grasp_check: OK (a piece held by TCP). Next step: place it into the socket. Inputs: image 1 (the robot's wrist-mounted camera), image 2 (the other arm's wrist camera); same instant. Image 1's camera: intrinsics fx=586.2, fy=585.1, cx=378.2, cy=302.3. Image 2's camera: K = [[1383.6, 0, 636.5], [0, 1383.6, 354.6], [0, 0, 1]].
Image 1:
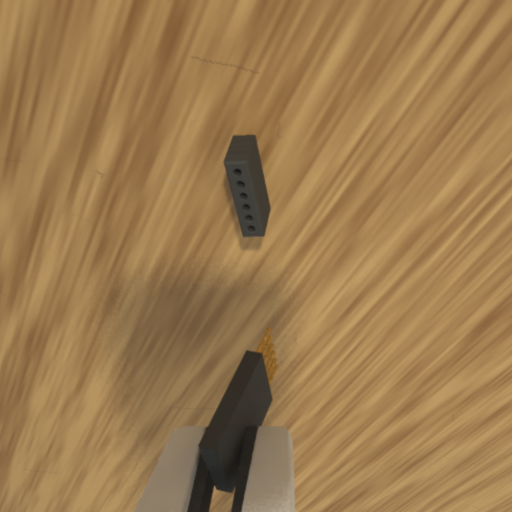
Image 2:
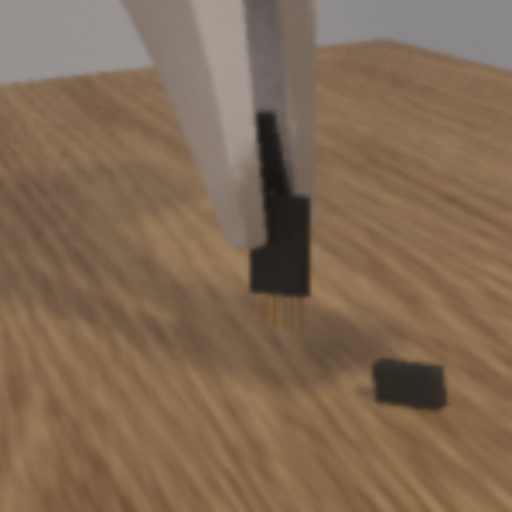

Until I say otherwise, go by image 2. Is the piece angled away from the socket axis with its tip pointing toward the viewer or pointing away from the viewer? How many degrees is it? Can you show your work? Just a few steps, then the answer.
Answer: If it were straight, the piece would be seen about 72° from end-on
It's seen about 82° from end-on
Its tail end leans 82 - 72 = 10° away from the viewer, so its tip points toward the viewer
=> 10° toward

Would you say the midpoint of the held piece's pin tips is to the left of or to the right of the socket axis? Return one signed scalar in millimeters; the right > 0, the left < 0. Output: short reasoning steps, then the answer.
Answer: Tip at [279, 327], socket at [406, 363]
Gap along the axis ≈ 4.9 mm
Pushed straight in, it lands at [282, 347]
Its miss has a component of 120.7 px to the left
Scale that way ≈ 4.42 px/mm
Offset = 120.7 / 4.42 = 27.3 mm
=> -27.3

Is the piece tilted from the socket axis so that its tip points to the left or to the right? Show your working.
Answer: Tip at [279, 327]
30 mm back along its center line: [279, 199]
If it were straight, that would be at [260, 203]
The difference has a component of 18.7 px to the right
At about 4.47 px/mm, that's 18.7 / 4.47 = 4.2 mm
Its tail end leans asin(4.2 / 30) = 8° that way, so its tip points to the left
=> left

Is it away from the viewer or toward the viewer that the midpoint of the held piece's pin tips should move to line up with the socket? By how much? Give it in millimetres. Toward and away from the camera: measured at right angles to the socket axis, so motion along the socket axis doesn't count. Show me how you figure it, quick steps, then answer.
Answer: Image 2: tip at [279, 327], socket at [406, 363]
Image 1: tip at [273, 348], socket at [244, 202]
Let g be the gap along the axis, d the offset away from image 2's camera, and s the offset to the right in image 2
s ≈ -27.3 mm
In image 2 it looks 12.1 mm out along the axis: 0.94 g + 0.34 d + 0.02 s = 12.1
In image 1 it looks 29.3 mm out along the axis: 0.6 g + 0.73 d - 0.34 s = 29.3
Solving: g = 5.0 mm, d = 23.3 mm
=> 23.3 mm toward
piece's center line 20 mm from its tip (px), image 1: [238, 422]
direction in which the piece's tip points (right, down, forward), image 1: [0.22, -0.69, 0.69]
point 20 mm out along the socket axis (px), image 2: [396, 279]
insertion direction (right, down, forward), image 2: [0.06, 0.94, 0.34]
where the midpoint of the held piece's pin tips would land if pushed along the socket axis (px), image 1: [275, 332]
